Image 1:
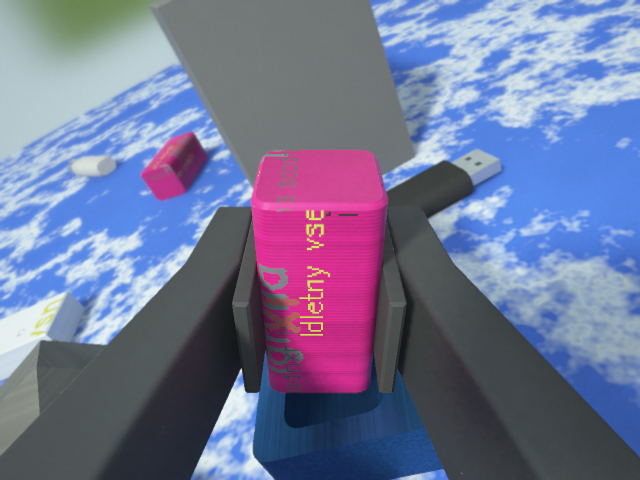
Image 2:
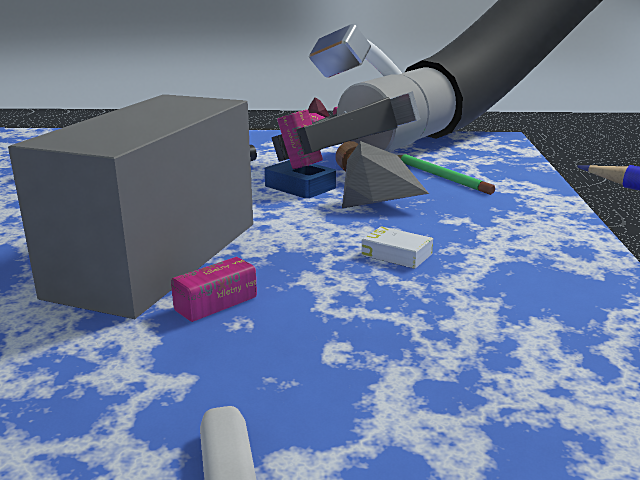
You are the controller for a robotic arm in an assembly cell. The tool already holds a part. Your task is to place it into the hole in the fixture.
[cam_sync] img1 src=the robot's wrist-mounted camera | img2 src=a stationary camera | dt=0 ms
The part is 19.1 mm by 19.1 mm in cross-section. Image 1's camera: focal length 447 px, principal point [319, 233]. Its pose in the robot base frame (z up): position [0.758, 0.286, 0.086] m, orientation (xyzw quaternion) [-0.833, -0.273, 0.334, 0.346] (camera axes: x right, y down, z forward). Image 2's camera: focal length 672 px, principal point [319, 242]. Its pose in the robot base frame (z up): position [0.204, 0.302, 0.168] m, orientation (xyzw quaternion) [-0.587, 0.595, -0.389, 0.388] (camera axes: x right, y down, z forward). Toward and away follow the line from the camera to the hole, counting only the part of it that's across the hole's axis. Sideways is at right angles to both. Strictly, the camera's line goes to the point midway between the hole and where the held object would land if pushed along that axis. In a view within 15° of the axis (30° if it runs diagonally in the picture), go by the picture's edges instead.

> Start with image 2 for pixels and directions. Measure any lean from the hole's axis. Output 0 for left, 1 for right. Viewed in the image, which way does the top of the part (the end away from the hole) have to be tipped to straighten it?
1
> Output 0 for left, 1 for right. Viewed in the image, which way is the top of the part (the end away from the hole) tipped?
0
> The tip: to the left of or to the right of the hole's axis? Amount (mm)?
0.6 mm left
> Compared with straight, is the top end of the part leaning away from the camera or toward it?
Away
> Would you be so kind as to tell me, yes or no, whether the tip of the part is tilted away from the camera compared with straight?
No
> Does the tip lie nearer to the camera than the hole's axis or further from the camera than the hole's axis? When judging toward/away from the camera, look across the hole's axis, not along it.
Nearer
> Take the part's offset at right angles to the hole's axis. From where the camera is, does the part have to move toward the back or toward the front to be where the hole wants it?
back
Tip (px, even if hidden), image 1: [319, 354]
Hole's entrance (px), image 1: [331, 374]
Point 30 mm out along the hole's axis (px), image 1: [267, 268]
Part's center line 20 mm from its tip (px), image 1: [319, 276]
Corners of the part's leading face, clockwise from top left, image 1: [278, 322], [360, 322], [367, 391], [271, 391]
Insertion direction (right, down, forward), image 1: [0.37, 0.76, 0.54]
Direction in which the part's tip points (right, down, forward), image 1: [0.00, 0.83, 0.56]
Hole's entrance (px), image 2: [308, 170]
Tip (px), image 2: [307, 164]
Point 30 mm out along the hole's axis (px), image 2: [308, 131]
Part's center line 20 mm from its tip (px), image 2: [300, 139]
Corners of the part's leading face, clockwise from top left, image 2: [292, 169], [307, 164], [323, 159], [308, 165]
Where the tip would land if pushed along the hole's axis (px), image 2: [308, 170]
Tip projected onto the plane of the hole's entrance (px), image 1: [328, 368]
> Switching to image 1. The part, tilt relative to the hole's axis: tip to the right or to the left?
Left
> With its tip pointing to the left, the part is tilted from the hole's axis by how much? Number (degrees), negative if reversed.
20
